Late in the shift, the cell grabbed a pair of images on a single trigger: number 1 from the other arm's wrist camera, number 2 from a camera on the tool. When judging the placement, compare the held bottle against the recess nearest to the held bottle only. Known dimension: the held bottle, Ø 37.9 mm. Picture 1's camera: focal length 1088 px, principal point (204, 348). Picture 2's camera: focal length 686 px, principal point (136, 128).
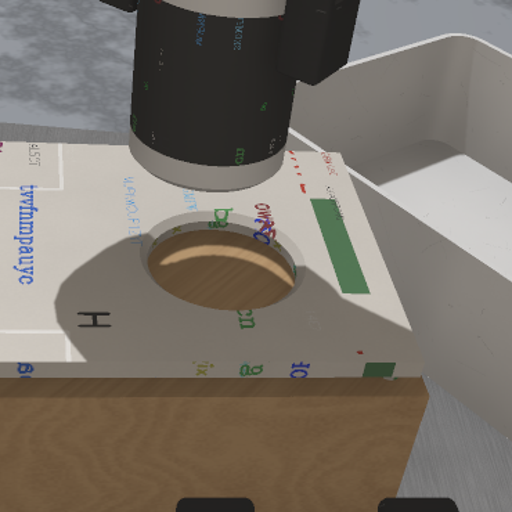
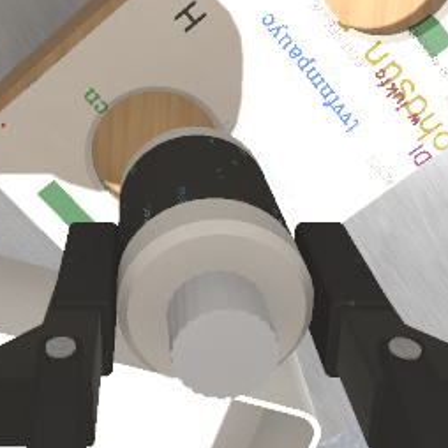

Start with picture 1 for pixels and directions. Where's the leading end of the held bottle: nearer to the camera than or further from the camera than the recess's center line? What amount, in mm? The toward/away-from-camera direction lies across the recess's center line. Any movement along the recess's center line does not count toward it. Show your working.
Picture 1: leading end at (205, 156), recess at (223, 257)
Picture 2: leading end at (191, 191), recess at (156, 155)
Let g be the gap along the axis, d the offset away from picture 1's camera, and s the offset to the right in picture 1
s ≈ -7.8 mm
In picture 1 it looks 23.8 mm out along the axis: 0.81 g + 0.58 d + 0.01 s = 23.8
In picture 2 it looks 9.8 mm out along the axis: 0.36 g + 0.83 d + 0.42 s = 9.8
Solving: g = 26.4 mm, d = 4.3 mm
So: Further, 4.3 mm

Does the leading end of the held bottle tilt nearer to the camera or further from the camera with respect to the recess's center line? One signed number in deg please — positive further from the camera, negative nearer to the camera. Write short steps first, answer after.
If it were straight, the held bottle would be seen about 59° from end-on
It's seen about 61° from end-on
Its rear end leans 61 - 59 = 2° further from the camera, so its leading end points nearer to the camera
So: -2
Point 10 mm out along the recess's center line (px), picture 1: (227, 225)
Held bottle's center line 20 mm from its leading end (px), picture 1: (214, 80)
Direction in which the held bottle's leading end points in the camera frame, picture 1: [-0.10, 0.77, 0.62]
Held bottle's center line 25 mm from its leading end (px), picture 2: (201, 238)
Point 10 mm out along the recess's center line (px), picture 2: (156, 168)
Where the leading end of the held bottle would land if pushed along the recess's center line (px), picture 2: (186, 155)
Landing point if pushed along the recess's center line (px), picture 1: (194, 243)

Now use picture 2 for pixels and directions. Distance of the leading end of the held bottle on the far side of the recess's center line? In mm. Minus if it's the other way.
1.0
